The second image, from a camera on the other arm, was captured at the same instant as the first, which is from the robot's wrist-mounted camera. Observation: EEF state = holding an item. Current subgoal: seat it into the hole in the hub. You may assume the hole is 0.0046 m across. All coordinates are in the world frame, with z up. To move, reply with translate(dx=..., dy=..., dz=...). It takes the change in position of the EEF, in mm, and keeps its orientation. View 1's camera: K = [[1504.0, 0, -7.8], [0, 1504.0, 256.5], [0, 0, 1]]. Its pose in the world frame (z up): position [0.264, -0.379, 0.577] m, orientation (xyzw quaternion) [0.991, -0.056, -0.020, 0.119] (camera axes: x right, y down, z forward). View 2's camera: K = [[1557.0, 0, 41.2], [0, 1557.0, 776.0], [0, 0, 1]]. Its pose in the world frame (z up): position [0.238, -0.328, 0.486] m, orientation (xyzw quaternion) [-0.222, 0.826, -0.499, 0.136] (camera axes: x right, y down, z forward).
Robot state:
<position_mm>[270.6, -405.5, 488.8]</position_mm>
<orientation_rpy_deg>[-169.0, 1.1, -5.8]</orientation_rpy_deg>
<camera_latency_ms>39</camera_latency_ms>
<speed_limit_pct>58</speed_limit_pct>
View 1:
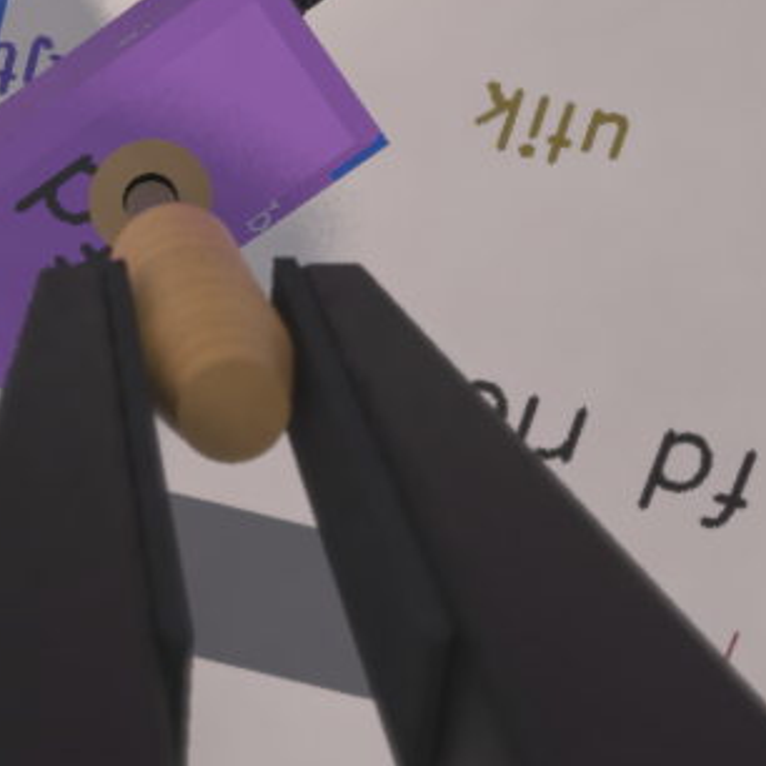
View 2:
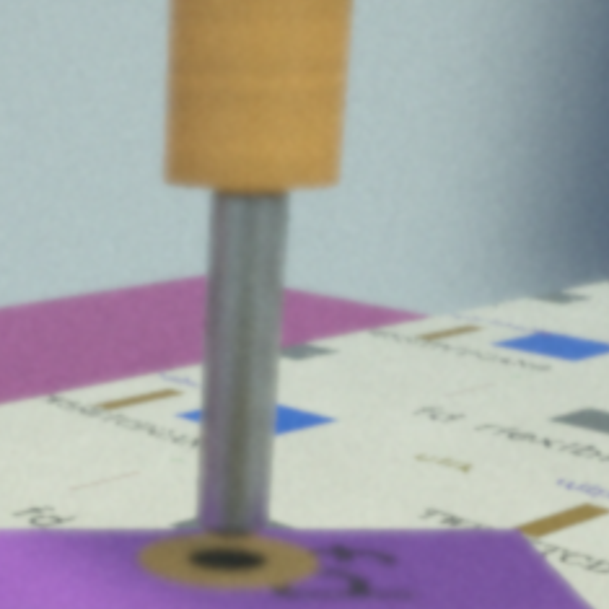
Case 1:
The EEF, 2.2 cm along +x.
translate(dx=22.0, dy=0.0, dz=0.0)
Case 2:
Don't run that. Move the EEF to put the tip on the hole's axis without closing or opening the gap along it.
translate(dx=0.2, dy=-0.1, dz=0.0)
